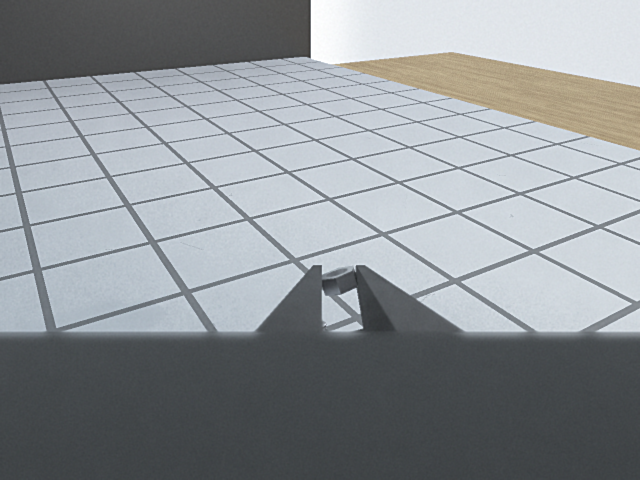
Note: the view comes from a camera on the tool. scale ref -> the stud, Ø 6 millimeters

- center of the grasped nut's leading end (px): x=342, y=289
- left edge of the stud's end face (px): x=307, y=325
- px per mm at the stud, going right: 3.3
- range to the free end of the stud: 15.7 cm
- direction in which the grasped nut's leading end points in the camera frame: [0.31, 0.93, 0.17]

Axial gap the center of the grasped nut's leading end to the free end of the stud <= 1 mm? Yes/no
no
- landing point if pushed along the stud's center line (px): x=347, y=324

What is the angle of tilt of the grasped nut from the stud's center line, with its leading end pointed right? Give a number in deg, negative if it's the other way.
+10

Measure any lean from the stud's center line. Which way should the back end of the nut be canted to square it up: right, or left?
It should be canted right.

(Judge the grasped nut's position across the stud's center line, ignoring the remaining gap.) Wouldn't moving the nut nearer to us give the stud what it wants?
No

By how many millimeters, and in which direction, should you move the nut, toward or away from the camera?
4.6 mm away from the camera
